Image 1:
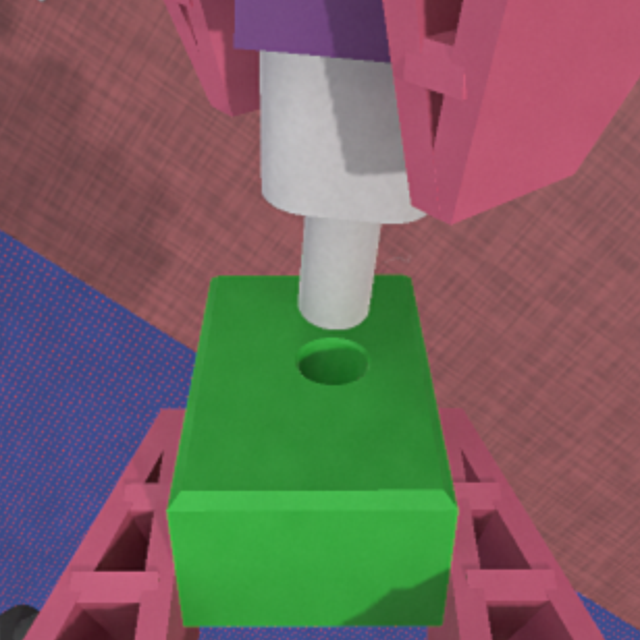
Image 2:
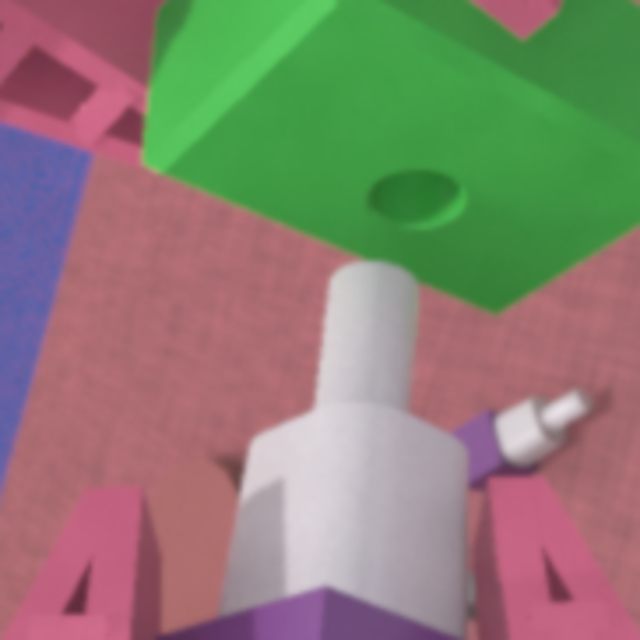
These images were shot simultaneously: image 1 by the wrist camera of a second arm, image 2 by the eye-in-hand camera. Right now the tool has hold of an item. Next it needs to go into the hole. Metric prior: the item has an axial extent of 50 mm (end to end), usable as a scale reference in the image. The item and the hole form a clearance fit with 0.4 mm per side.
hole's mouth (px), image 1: (332, 360)
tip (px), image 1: (333, 308)
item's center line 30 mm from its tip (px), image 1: (365, 24)
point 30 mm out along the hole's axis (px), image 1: (335, 116)
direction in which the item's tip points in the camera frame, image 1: [-0.07, 0.80, 0.60]
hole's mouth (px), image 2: (415, 200)
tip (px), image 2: (375, 284)
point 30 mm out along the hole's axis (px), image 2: (428, 516)
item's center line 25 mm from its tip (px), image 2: (345, 575)
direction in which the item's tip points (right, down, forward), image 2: [0.10, -0.85, 0.52]
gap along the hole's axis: 0.0109 m
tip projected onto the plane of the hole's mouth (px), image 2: (373, 179)
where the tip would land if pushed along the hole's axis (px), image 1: (332, 388)

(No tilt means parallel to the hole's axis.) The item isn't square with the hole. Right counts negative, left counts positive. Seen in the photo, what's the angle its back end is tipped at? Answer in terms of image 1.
-5°

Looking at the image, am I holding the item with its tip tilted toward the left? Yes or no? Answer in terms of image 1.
Yes

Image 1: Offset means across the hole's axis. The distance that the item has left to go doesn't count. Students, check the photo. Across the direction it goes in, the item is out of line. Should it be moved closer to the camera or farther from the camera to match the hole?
Farther

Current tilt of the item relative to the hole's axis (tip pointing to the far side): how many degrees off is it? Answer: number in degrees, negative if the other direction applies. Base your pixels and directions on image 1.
4

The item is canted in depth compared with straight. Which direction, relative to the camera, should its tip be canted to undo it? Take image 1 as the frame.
Toward the camera

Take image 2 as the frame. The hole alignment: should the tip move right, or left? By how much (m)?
right, 0.0037 m

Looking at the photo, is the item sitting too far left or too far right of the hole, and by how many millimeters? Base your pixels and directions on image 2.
Too far left, 3.7 mm
